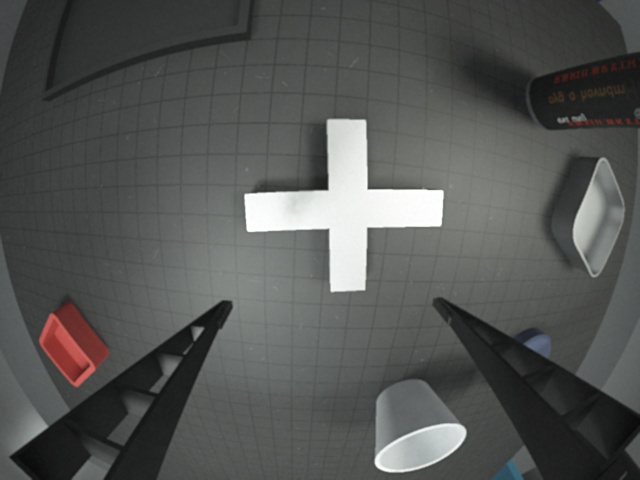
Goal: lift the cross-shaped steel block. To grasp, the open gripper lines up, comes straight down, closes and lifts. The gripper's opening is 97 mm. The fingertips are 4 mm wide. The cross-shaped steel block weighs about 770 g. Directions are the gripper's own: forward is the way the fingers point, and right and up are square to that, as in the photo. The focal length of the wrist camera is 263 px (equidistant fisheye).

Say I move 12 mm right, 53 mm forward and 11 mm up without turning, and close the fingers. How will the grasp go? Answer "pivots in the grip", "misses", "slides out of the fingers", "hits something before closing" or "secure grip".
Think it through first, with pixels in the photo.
Open fingertips: (272, 249) and (419, 249)
Their height above the table: 26 mm
Way in: clear.
Between the pads: nothing. They close 9 mm short of it.
Answer: misses

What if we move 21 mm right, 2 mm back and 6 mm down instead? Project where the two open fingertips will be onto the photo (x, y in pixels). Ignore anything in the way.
(276, 317) and (465, 308)

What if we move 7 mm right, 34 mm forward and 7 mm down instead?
(261, 286) and (419, 284)

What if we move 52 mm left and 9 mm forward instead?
(152, 289) and (326, 296)

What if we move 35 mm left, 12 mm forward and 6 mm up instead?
(177, 280) and (360, 283)
